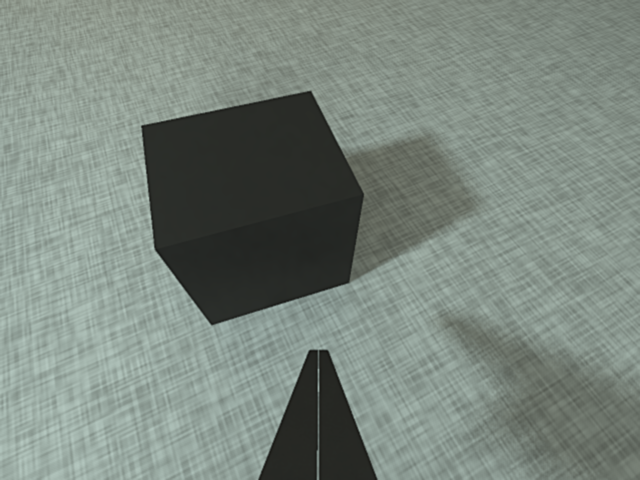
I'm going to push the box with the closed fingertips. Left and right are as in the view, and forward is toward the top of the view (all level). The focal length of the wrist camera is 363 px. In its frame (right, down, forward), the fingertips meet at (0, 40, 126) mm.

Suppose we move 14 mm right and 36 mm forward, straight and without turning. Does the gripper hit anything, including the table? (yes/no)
no
